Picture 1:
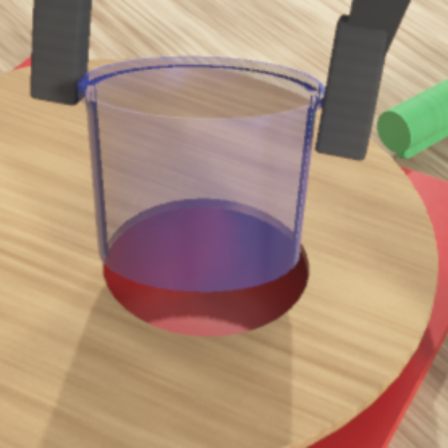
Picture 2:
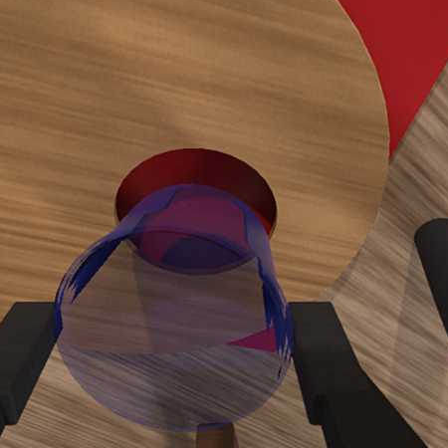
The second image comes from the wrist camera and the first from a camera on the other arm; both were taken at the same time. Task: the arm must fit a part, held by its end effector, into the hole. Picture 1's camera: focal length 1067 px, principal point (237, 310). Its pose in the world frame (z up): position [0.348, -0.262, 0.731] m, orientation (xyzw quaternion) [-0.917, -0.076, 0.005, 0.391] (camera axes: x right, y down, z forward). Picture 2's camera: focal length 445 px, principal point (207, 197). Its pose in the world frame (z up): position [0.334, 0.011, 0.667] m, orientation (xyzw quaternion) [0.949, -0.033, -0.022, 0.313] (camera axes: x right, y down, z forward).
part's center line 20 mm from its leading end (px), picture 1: (200, 164)
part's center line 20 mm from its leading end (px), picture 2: (182, 293)
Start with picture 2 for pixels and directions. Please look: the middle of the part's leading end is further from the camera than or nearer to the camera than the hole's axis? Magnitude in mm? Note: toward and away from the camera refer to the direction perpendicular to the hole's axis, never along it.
6.7 mm further
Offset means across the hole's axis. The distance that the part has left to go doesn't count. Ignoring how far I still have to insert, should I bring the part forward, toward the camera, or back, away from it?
I should bring it forward.
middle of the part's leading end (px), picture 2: (193, 257)
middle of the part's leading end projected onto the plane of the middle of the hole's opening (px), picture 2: (194, 235)
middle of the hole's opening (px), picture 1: (206, 262)
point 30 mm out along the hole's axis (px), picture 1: (210, 159)
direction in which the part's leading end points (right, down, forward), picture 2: [0.10, -0.33, 0.94]
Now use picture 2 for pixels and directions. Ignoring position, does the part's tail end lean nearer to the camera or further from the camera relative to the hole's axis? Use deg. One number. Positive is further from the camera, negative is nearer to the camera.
-17
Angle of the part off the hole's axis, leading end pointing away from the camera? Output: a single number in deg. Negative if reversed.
17
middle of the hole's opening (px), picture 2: (195, 218)
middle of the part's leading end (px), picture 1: (199, 248)
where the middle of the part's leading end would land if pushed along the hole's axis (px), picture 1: (198, 280)
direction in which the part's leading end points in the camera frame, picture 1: [-0.03, 0.90, 0.44]
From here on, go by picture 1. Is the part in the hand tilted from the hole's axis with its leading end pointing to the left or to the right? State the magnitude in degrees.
1° right
